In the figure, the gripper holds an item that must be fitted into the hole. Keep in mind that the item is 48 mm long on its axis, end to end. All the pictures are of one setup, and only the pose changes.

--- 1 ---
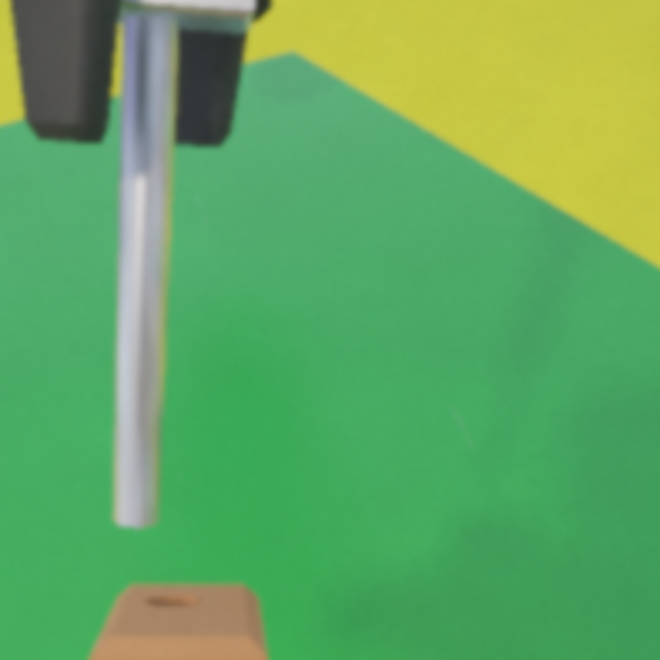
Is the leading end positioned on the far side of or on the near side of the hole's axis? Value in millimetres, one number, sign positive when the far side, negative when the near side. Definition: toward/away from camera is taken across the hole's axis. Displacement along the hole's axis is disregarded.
-1.2

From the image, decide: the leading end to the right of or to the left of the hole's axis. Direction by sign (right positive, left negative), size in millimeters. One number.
-3.5

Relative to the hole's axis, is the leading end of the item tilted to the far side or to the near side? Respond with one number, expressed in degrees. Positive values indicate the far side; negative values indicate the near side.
11
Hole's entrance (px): (173, 601)
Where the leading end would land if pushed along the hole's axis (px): (138, 604)

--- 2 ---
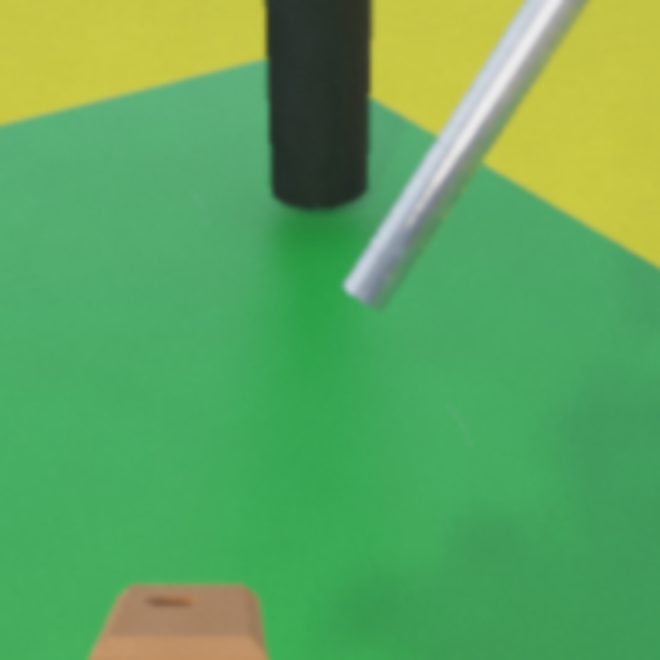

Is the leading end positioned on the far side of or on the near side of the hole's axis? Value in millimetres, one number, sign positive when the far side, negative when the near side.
2.5

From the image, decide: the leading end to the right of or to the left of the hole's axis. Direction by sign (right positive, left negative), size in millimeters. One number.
18.0

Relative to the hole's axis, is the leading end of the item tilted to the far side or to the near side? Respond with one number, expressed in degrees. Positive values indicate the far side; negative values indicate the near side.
14
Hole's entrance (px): (173, 601)
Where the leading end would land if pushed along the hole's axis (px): (353, 597)

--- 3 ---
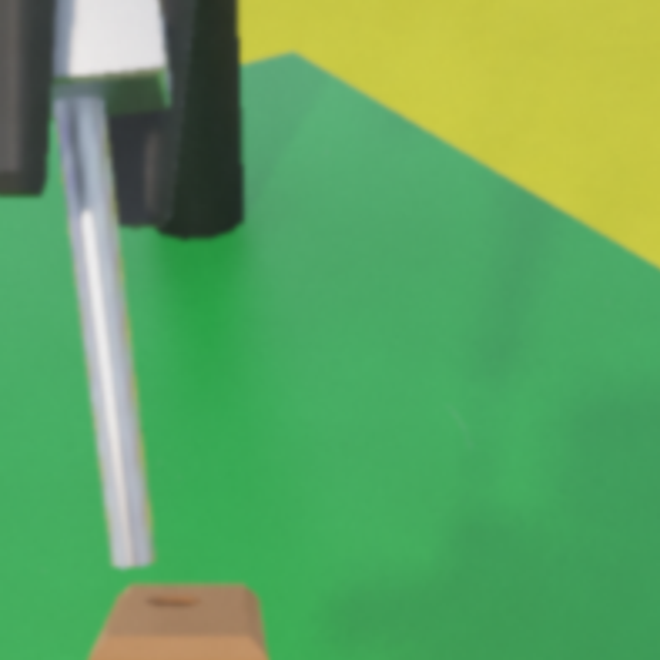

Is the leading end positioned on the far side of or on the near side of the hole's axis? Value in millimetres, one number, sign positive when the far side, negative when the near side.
1.5

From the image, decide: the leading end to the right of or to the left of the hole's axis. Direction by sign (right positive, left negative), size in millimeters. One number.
-3.8

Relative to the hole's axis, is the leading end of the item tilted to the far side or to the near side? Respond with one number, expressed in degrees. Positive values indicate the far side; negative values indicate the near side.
1
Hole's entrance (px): (173, 601)
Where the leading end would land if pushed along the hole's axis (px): (135, 598)

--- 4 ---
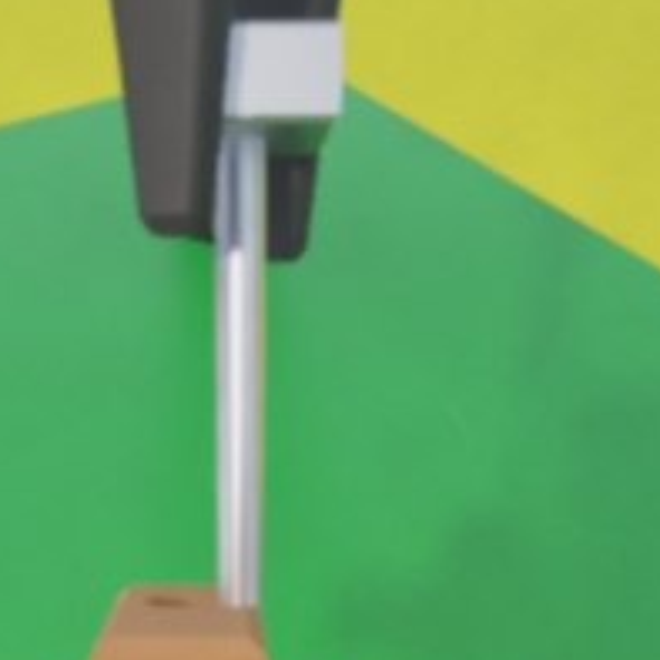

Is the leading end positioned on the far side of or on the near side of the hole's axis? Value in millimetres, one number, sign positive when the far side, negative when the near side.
-1.1

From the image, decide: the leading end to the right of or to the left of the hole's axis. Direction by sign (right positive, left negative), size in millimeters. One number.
6.6

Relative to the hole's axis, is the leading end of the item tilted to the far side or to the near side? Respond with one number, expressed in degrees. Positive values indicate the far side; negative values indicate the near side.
1
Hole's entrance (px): (173, 601)
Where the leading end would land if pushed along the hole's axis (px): (240, 603)

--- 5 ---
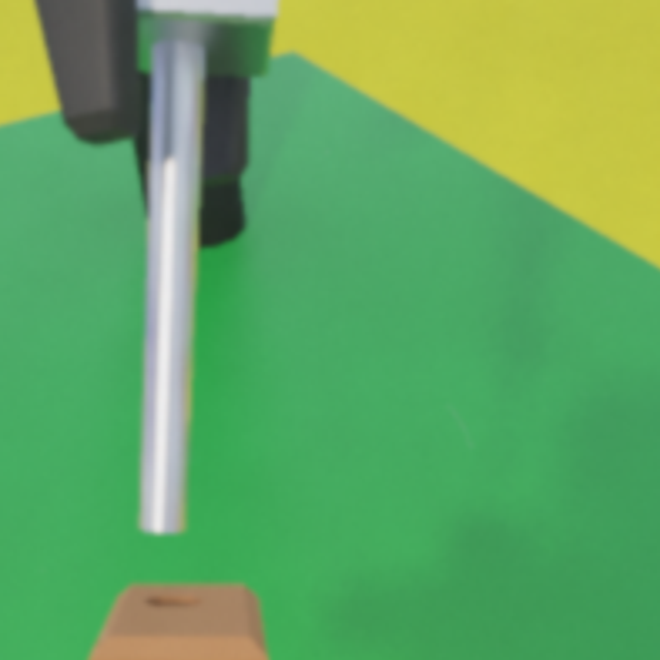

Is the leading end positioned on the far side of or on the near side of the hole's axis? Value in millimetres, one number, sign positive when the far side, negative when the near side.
-2.1

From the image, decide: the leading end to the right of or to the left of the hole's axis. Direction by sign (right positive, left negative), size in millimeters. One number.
-0.9

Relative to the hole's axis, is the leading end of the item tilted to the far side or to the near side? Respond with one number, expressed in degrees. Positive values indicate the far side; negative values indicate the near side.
-1
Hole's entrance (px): (173, 601)
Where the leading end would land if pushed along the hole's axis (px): (163, 605)

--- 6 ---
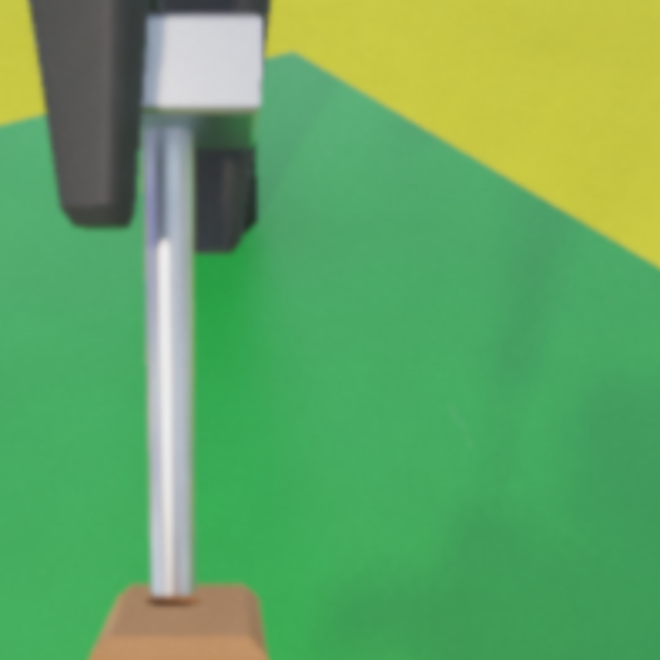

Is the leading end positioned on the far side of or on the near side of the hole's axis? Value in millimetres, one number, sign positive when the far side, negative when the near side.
0.0

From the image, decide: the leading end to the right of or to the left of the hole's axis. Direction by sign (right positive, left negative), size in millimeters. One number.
0.0

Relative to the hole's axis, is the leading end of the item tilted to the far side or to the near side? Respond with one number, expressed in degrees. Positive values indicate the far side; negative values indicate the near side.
0
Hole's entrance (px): (173, 601)
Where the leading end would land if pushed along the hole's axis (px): (173, 601)

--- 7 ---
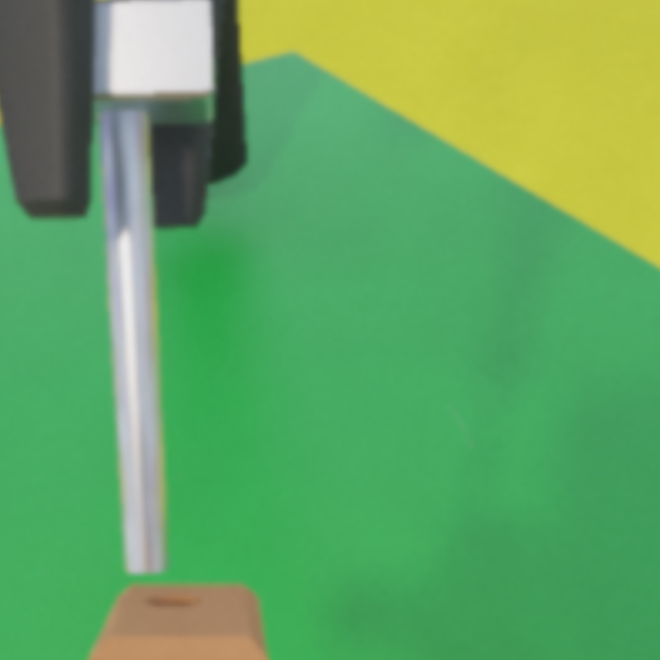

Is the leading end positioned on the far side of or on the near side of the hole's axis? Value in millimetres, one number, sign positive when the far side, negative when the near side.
3.4

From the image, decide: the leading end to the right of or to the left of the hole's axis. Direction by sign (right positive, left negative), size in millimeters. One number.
-2.6

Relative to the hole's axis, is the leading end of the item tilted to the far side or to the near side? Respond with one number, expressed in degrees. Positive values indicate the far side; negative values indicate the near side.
4
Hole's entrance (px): (173, 601)
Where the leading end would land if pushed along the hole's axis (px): (147, 594)

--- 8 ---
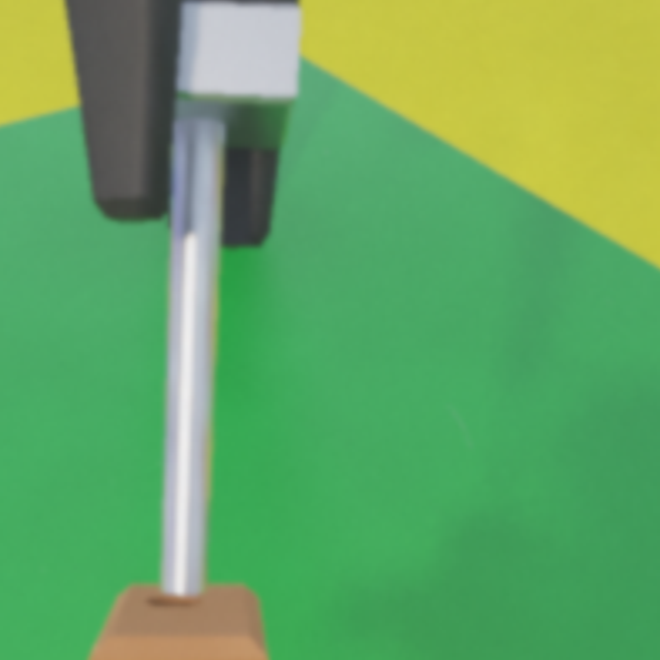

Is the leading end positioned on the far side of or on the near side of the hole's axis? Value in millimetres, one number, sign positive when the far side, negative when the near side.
-2.8

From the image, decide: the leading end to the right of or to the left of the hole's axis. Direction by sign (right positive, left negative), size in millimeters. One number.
1.0

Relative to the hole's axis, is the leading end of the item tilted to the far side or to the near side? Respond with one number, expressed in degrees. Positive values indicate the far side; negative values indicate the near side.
-3
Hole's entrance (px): (173, 601)
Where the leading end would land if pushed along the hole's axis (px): (183, 606)
